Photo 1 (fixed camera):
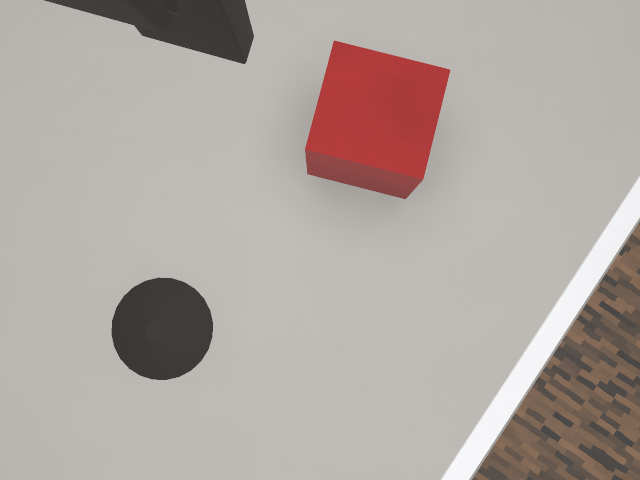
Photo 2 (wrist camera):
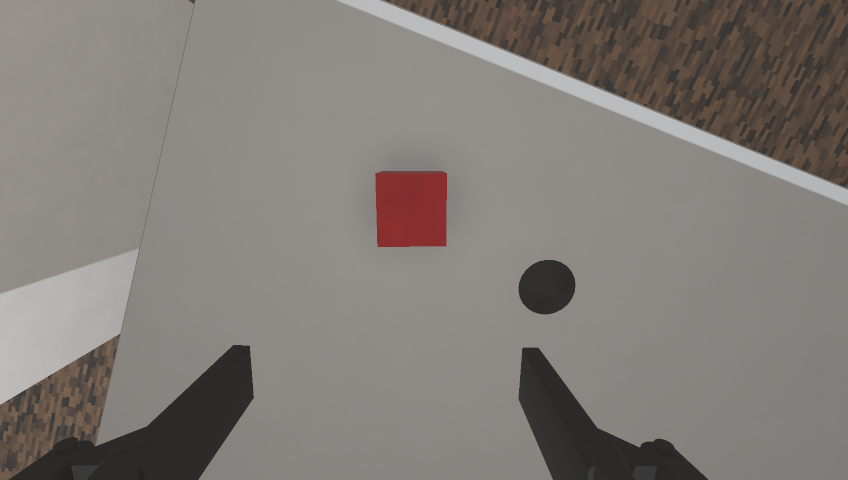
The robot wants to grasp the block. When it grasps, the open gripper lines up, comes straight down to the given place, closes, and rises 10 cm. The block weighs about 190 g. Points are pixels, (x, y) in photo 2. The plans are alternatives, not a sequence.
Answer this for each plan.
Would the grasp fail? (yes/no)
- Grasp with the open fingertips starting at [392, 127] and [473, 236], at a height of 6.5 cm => yes
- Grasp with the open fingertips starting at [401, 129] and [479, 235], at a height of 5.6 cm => yes
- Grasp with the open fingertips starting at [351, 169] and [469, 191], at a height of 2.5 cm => no
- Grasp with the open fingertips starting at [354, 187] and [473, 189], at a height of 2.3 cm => no
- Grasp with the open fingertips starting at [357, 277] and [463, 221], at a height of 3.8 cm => yes
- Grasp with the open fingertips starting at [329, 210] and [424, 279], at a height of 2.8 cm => yes
